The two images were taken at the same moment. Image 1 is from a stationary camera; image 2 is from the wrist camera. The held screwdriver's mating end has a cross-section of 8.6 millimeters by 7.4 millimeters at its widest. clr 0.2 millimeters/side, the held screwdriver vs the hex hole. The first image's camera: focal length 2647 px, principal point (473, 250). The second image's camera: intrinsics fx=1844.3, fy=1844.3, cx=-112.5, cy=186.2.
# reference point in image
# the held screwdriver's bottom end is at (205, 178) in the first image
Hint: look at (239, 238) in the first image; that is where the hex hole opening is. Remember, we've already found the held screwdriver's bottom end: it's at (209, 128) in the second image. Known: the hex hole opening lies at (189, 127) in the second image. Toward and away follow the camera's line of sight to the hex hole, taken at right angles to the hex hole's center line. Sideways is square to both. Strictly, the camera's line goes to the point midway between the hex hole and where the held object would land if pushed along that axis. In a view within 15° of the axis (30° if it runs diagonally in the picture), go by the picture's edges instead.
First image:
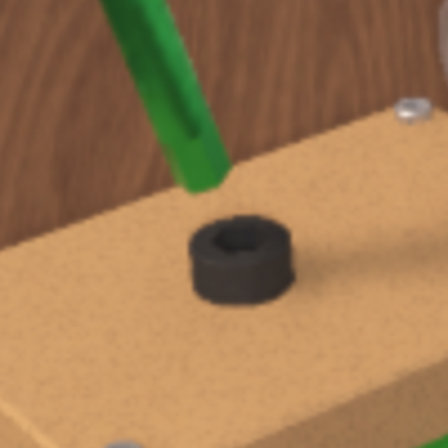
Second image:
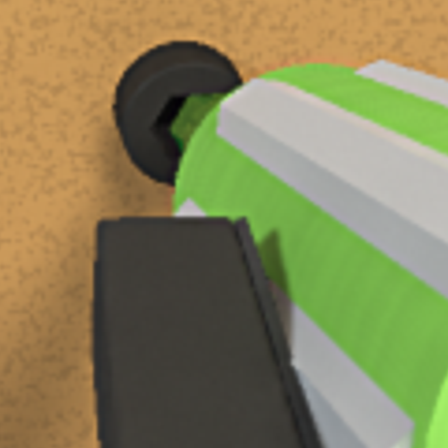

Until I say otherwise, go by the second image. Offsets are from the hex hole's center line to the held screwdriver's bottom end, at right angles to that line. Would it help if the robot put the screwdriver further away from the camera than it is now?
Yes

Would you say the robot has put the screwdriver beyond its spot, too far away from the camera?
No

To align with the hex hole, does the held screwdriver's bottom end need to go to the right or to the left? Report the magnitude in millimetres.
1.8 mm left

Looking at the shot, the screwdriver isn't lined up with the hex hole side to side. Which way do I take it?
Left

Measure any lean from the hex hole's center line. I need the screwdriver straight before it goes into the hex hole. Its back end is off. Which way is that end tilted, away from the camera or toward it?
Toward the camera.

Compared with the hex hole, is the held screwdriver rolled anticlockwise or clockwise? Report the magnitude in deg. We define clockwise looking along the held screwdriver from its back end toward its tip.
2° clockwise
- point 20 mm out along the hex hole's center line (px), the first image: (228, 117)
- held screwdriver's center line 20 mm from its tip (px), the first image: (161, 70)
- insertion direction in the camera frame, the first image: [0.04, 0.87, 0.49]
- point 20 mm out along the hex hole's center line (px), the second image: (224, 202)
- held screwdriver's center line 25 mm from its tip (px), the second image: (254, 160)
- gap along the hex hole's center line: 11.7 mm
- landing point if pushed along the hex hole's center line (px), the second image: (190, 88)
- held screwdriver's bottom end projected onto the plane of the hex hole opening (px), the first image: (212, 249)

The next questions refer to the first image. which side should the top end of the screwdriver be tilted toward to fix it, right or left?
right

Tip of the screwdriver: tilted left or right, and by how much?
Right by 13°
